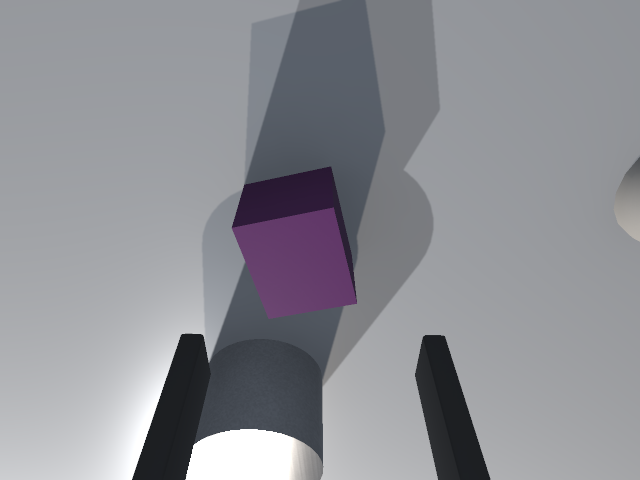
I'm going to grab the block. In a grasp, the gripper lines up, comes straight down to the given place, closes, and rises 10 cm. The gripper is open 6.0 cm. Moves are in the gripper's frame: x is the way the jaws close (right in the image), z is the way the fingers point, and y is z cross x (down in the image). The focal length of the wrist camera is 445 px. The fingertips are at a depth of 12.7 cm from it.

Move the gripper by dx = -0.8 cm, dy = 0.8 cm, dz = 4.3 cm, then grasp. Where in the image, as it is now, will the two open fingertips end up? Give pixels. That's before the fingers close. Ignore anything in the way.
(211, 277) and (371, 279)

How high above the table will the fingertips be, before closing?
3.9 cm

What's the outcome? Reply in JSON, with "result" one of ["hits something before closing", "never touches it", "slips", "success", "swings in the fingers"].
{"result": "never touches it"}

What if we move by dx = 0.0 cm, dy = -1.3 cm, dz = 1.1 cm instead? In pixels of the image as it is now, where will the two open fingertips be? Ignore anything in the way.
(209, 292) and (417, 294)
